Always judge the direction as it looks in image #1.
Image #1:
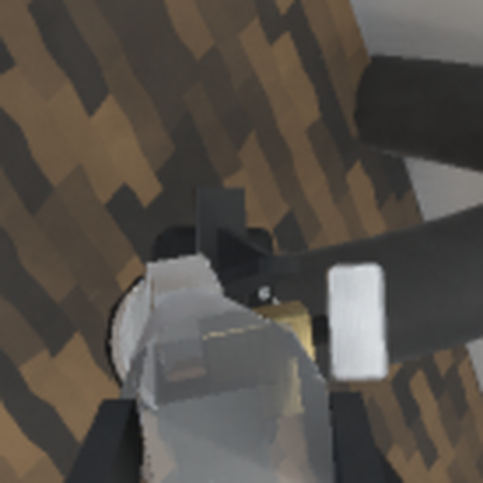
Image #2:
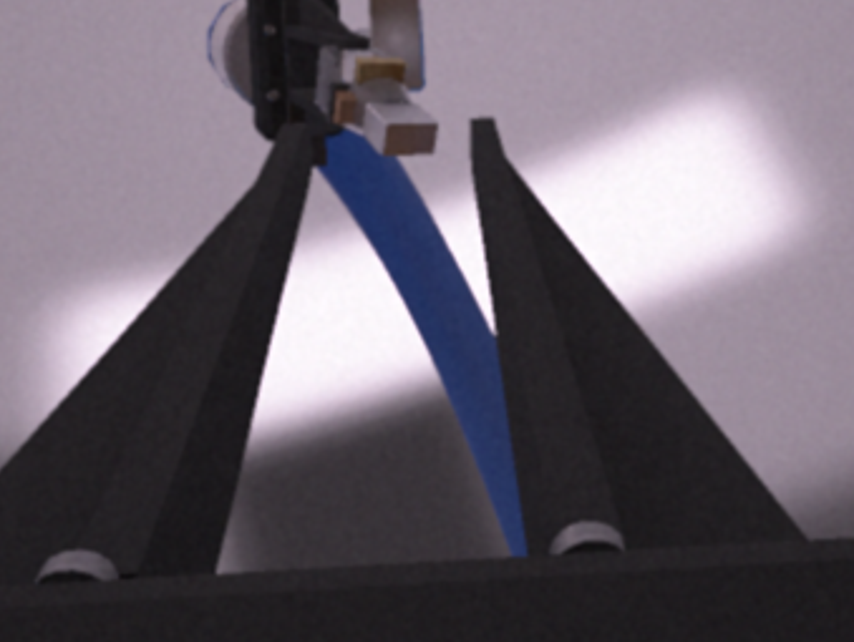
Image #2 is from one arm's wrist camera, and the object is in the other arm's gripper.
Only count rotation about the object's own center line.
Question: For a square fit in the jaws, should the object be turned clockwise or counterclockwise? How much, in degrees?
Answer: clockwise, 5°
